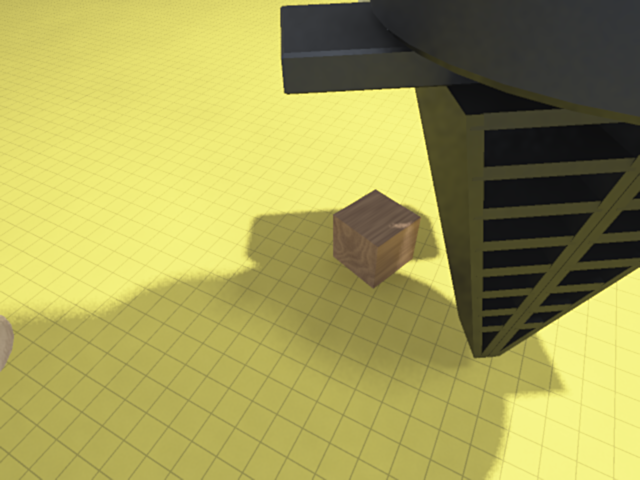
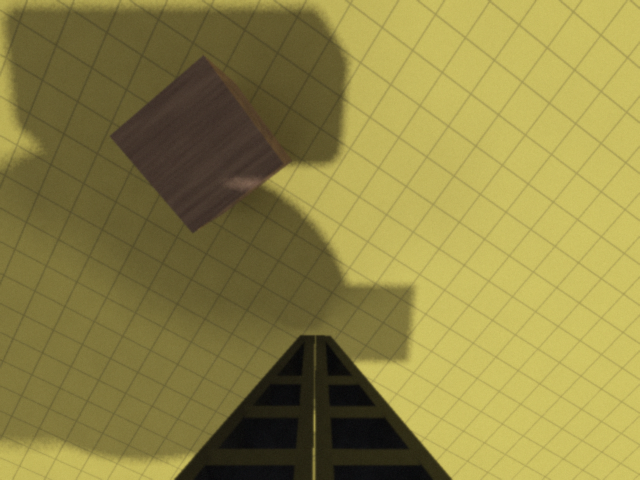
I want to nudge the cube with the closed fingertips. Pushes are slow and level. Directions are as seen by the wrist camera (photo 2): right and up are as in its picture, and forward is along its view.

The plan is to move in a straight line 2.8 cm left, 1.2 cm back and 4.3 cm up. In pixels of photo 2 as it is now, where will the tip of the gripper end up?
[195, 197]

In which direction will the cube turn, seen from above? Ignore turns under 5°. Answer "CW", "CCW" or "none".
CW

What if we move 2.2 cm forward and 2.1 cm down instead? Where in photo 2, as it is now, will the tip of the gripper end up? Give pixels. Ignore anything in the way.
[315, 397]
